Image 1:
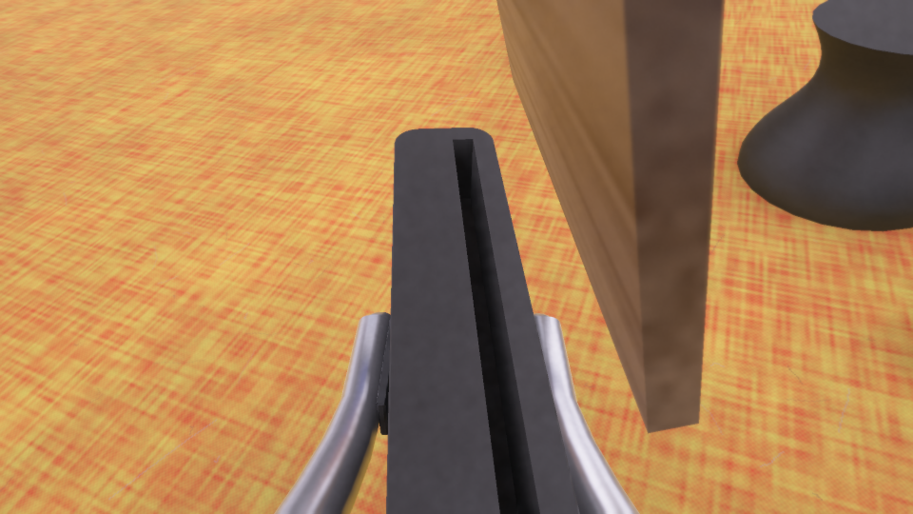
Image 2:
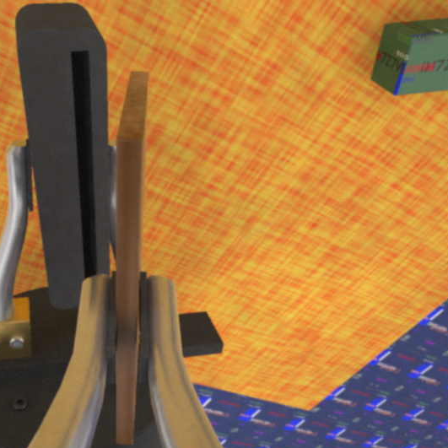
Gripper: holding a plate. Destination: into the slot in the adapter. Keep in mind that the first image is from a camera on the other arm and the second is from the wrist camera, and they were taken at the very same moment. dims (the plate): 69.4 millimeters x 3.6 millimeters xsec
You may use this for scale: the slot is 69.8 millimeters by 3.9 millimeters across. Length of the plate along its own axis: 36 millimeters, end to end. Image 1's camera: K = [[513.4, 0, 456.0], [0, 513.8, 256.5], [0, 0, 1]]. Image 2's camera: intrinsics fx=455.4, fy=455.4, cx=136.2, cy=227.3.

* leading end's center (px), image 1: (566, 180)
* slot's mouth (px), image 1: (482, 268)
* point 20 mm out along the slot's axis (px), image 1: (490, 149)
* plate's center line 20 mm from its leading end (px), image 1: (540, 14)
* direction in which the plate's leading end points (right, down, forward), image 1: [0.26, 0.74, 0.62]
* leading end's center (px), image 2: (136, 219)
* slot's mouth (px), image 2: (86, 187)
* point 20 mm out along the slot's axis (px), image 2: (98, 234)
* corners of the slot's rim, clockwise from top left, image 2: (70, 51), (89, 50), (97, 281), (85, 283)
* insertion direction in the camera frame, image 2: [-0.22, -0.61, 0.76]
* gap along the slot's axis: 15 mm
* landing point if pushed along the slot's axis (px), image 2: (123, 184)
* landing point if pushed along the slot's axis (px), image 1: (549, 267)
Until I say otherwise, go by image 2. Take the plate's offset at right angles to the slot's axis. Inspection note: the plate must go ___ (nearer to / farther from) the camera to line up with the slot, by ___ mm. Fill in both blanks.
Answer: Nearer to, 3 mm
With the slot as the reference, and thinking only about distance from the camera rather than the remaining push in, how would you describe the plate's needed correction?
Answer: Closer to the camera
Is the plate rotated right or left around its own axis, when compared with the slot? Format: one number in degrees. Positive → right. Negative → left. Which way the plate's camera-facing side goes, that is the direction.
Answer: 0.3
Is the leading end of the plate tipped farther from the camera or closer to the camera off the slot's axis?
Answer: farther
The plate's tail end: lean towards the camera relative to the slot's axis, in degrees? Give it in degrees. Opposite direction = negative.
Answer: 9.0
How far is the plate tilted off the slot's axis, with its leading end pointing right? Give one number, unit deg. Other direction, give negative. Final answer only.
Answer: 13.8
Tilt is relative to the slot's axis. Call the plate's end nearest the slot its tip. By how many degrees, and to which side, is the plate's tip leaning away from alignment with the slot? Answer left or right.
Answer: 13.8 degrees, right
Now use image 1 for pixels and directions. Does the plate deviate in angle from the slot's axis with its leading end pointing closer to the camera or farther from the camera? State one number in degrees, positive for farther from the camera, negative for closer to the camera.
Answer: -1.2
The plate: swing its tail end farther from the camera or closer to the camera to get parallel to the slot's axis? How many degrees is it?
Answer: closer, 1.2°
